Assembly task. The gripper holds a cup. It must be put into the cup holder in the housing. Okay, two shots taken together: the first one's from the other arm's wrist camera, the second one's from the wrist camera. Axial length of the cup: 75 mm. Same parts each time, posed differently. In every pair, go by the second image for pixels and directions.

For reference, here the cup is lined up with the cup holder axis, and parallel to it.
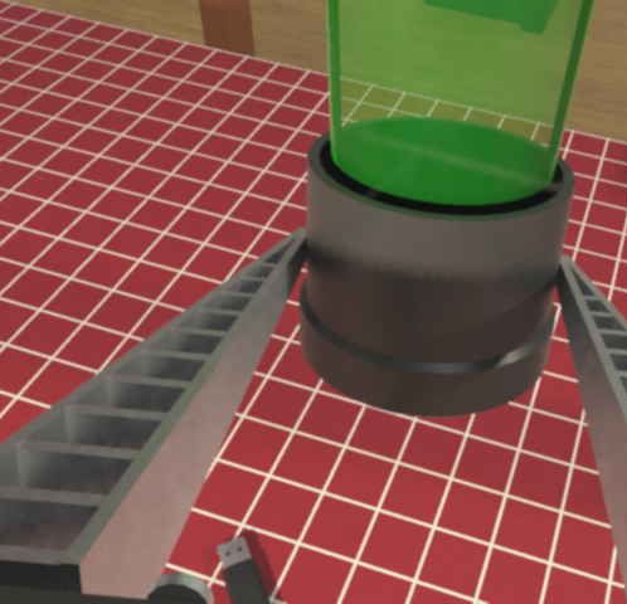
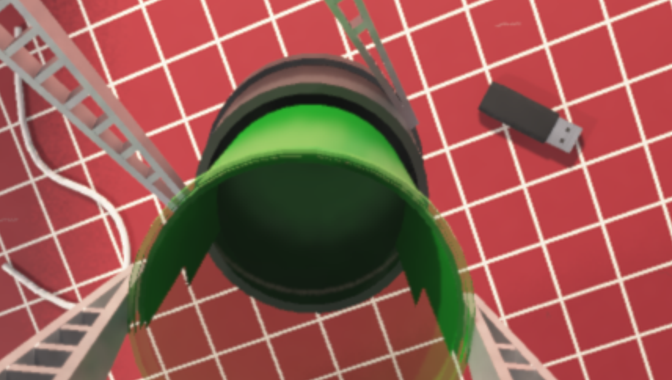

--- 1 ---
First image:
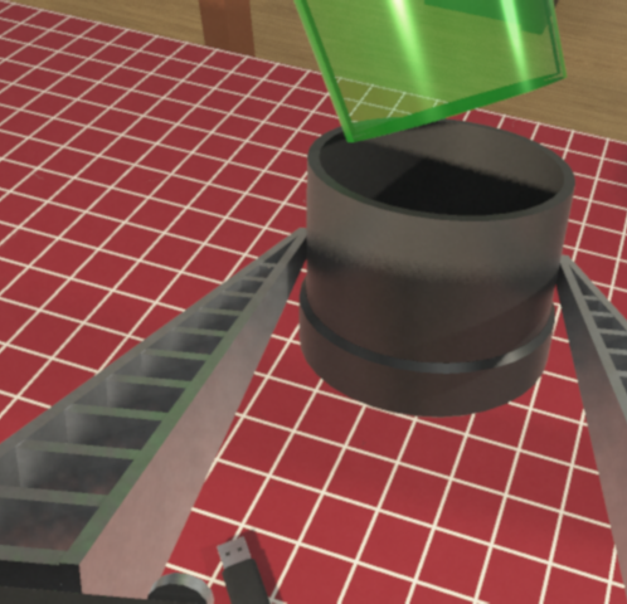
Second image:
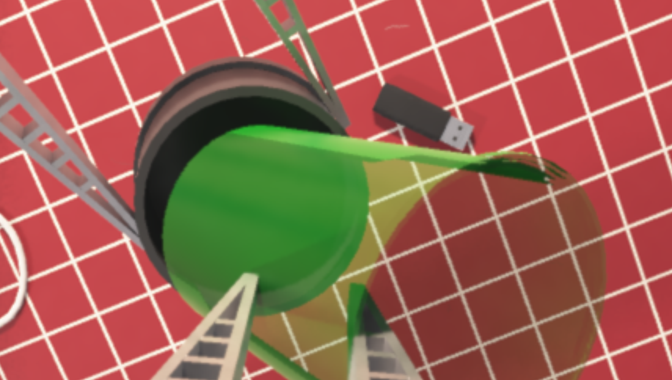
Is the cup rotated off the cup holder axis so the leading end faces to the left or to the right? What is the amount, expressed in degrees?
26° left

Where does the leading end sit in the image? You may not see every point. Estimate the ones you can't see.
(255, 229)

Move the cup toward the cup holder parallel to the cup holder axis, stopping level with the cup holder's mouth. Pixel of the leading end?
(252, 216)

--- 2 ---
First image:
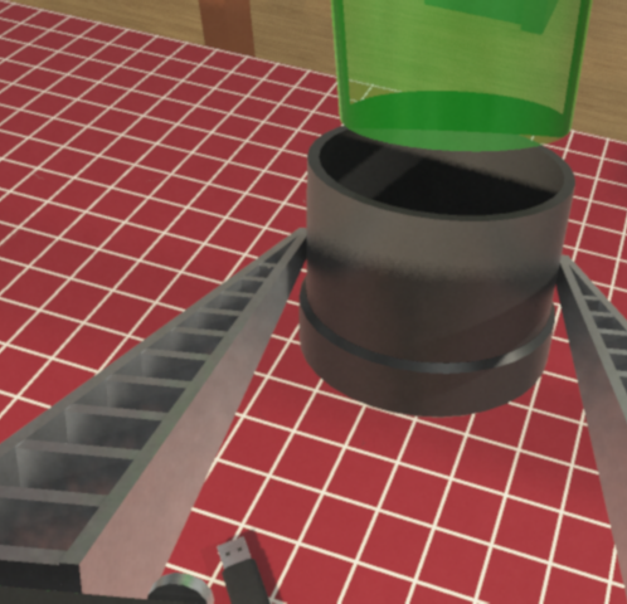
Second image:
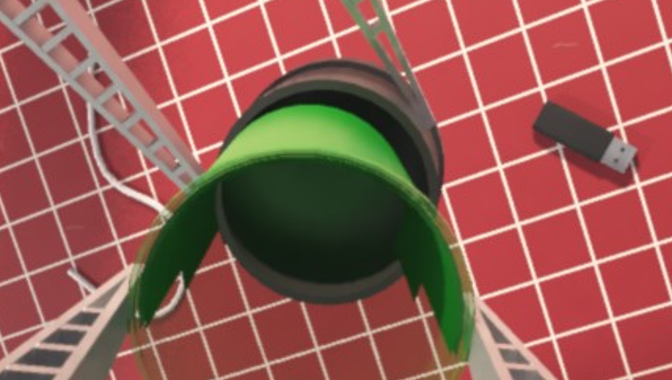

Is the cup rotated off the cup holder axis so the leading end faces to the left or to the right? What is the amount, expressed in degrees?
6° left

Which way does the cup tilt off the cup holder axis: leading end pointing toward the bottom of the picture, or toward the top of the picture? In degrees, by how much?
2° up

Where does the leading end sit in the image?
(309, 204)

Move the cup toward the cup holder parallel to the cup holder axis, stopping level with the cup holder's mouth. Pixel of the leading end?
(314, 195)

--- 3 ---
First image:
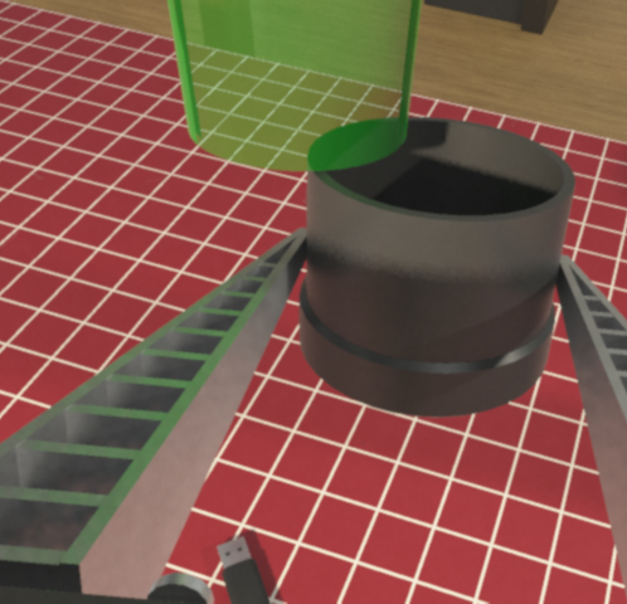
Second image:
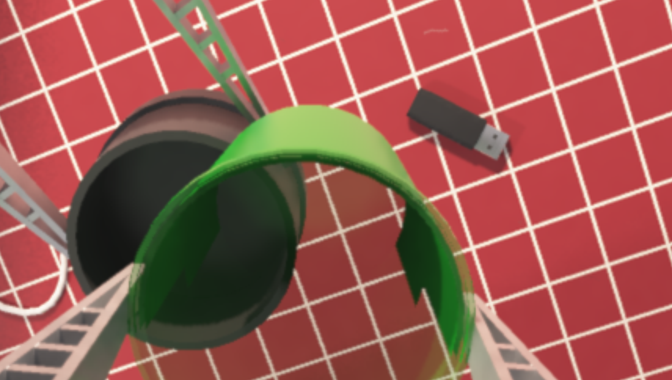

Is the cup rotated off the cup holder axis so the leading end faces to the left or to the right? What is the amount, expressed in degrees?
1° right

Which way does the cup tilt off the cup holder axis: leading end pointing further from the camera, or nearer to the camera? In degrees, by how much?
2° further

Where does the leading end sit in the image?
(310, 204)

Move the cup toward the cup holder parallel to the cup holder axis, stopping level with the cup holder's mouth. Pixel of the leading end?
(310, 203)

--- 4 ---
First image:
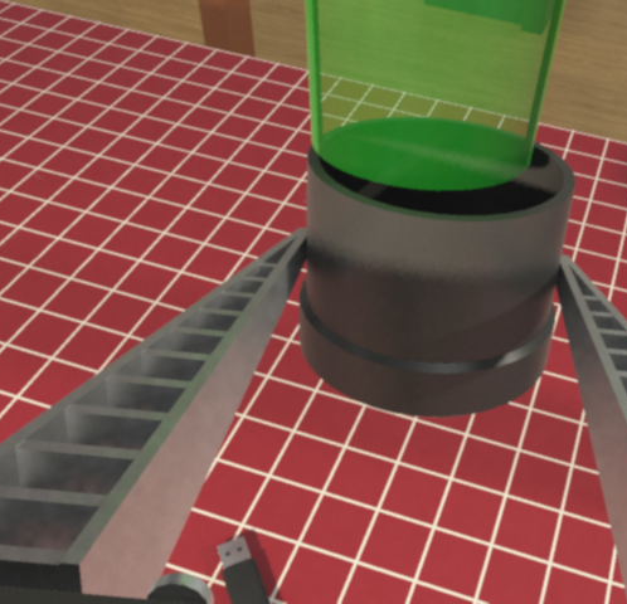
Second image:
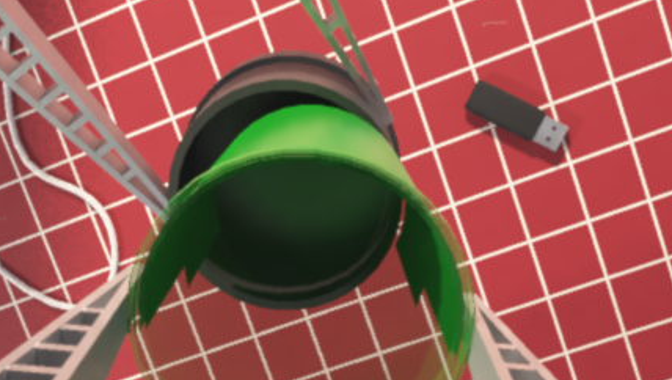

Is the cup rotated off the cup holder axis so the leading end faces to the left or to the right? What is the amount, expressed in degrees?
0°

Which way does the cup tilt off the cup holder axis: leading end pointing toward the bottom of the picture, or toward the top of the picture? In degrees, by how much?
0°

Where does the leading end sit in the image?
(310, 204)

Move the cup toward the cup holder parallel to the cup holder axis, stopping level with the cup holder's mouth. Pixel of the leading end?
(310, 203)

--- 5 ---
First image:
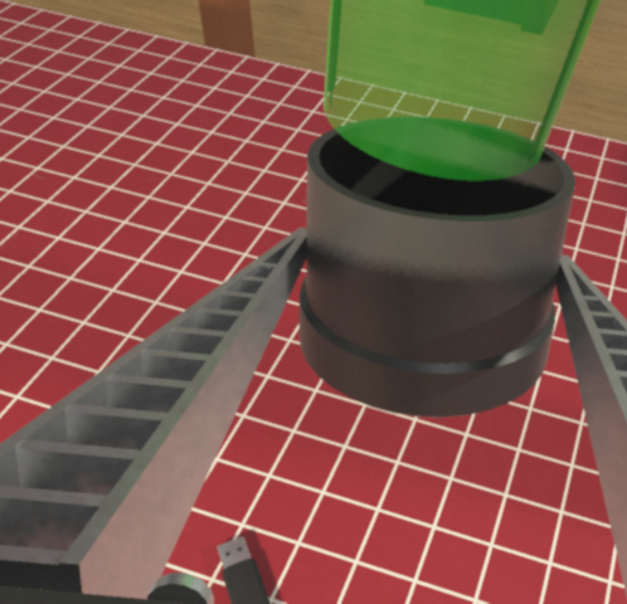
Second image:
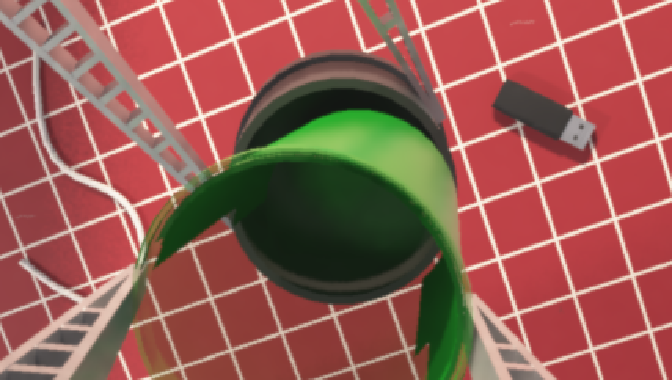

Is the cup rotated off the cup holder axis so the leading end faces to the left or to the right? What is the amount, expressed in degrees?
9° right

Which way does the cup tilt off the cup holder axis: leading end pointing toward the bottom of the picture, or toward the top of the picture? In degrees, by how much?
1° down

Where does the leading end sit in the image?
(358, 210)

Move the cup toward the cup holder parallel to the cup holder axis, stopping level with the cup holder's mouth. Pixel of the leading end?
(358, 202)
